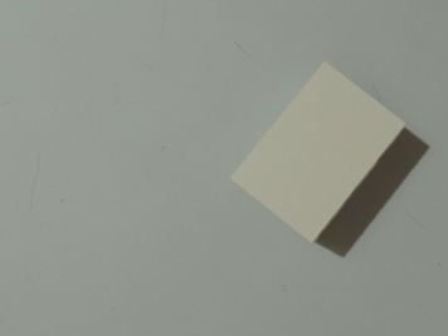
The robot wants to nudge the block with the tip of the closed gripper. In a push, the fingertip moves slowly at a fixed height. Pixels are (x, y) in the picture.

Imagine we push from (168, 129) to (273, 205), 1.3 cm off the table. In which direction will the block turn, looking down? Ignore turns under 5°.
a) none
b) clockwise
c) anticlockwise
c
